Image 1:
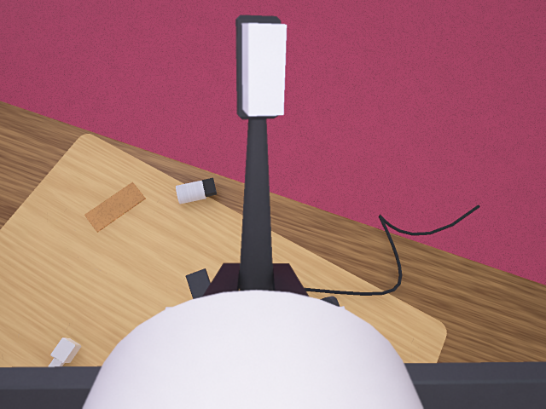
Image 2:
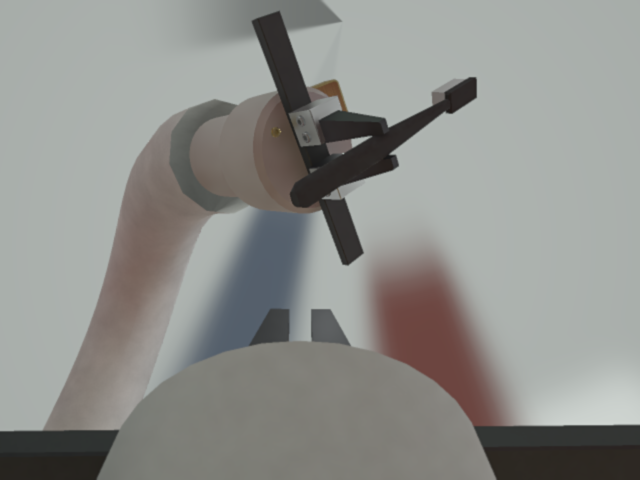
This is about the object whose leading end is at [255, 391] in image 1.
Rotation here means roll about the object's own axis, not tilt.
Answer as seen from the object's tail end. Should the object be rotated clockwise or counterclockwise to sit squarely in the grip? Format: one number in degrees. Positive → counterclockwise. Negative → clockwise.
-12
